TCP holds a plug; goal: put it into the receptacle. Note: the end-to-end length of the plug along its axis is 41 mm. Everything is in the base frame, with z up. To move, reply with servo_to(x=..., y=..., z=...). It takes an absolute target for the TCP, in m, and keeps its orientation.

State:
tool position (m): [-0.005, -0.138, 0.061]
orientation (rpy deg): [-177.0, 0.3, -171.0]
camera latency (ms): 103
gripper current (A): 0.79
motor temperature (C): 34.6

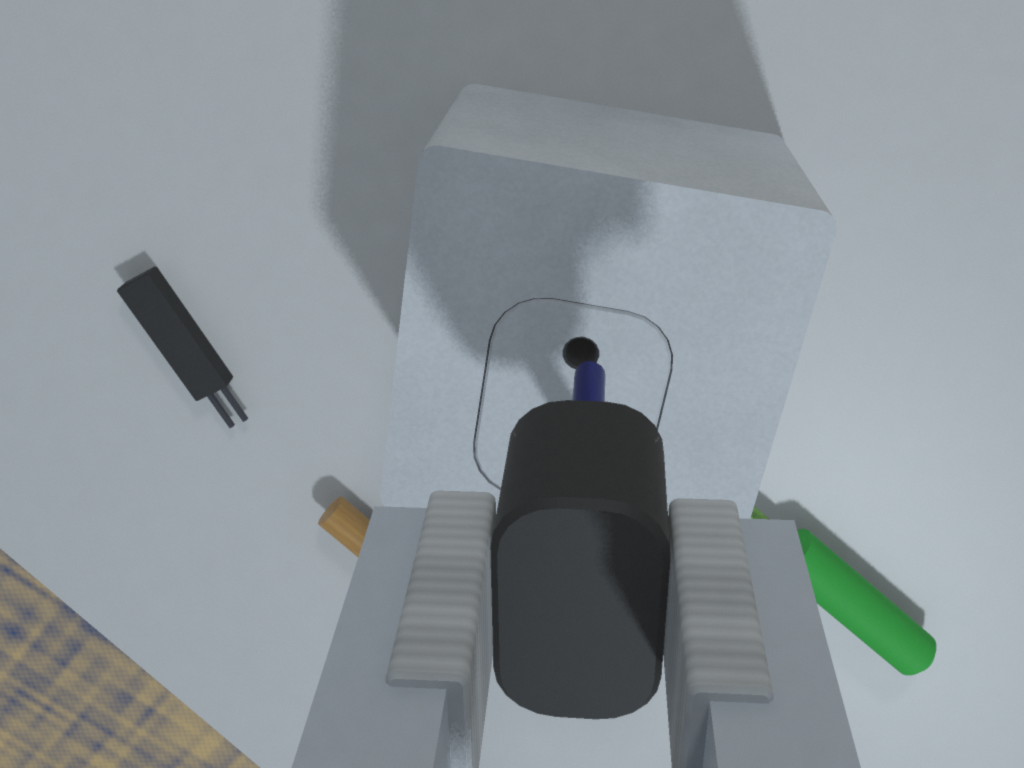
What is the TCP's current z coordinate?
0.061

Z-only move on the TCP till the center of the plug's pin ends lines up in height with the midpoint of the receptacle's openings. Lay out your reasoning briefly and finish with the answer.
Now at [-0.005, -0.138, 0.061]
Move by [0.000, 0.000, -0.011]
x: -0.005 + 0.000 = -0.005
y: -0.138 + 0.000 = -0.138
z: 0.061 - 0.011 = 0.050
Final answer: servo_to(x=-0.005, y=-0.138, z=0.050)

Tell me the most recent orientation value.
[-177.0, 0.3, -171.0]
